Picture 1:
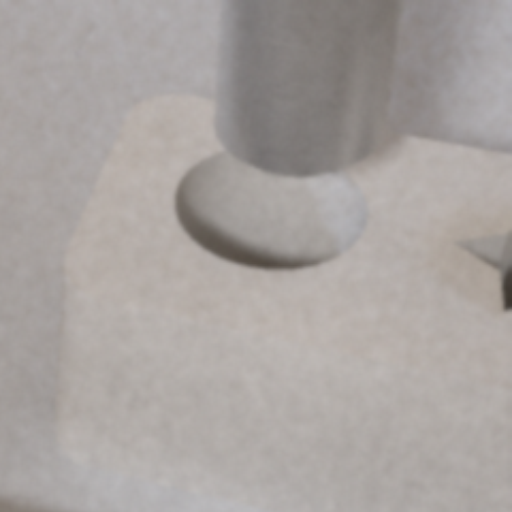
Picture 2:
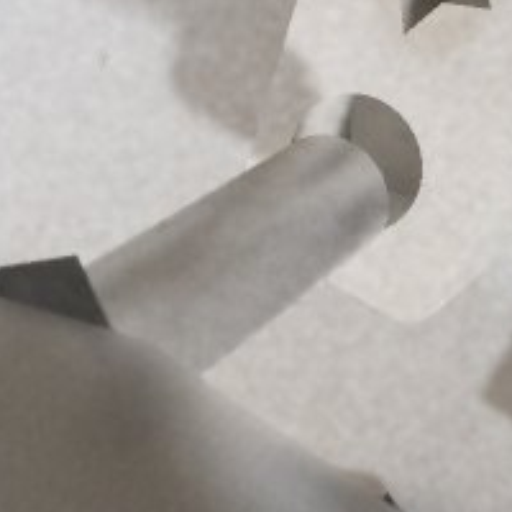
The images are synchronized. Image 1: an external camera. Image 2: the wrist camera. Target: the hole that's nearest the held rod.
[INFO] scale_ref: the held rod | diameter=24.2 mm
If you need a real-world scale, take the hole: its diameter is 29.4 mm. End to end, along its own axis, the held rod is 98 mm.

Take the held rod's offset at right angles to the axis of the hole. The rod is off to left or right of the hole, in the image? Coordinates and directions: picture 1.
Right
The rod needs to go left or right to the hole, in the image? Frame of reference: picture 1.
Left
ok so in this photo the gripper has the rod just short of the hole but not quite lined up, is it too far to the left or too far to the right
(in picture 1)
too far to the right
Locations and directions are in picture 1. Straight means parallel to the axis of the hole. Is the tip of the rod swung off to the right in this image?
Yes.
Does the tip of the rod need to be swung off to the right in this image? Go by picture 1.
No.
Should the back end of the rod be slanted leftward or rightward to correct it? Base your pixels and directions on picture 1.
It should be slanted rightward.
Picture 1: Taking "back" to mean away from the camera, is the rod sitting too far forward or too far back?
too far forward
